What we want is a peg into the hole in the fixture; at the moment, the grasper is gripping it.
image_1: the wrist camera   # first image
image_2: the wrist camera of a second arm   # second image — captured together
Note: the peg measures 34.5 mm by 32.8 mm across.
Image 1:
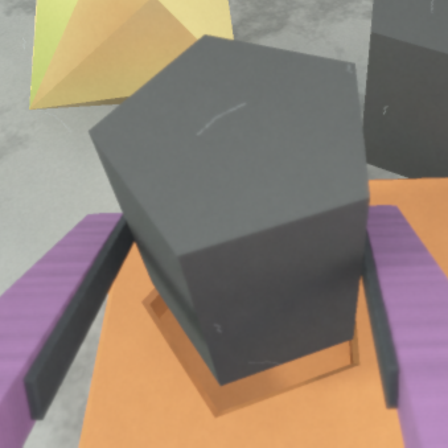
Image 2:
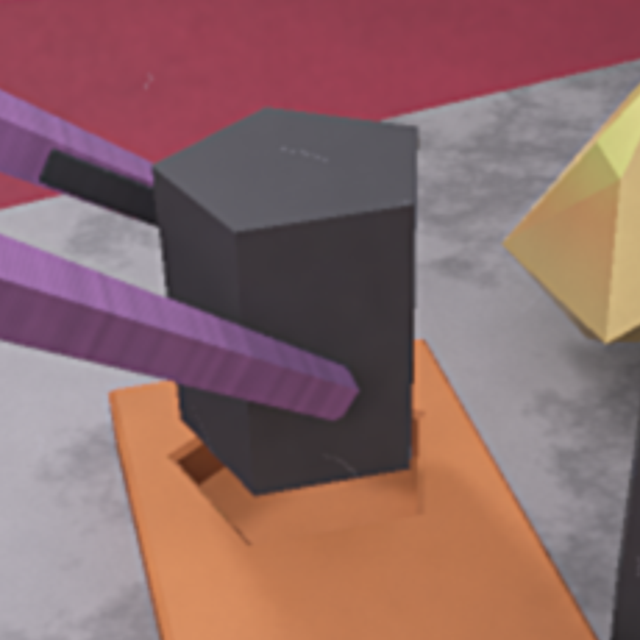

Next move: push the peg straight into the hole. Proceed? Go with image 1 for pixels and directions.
Yes. It's lined up and straight, so guide it straight in.
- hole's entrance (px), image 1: (259, 298)
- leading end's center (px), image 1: (260, 279)
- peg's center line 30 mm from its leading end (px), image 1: (245, 170)
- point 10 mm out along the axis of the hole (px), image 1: (255, 271)
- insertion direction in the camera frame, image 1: [0.01, 0.65, 0.76]
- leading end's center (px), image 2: (307, 421)
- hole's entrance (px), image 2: (308, 458)
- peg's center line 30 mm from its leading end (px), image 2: (299, 227)
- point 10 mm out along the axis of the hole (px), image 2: (305, 401)
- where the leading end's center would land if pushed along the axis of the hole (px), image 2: (308, 461)
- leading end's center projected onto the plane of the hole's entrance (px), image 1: (263, 298)
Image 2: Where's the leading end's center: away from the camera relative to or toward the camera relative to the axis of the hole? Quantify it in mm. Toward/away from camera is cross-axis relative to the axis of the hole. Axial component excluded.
toward, 1 mm
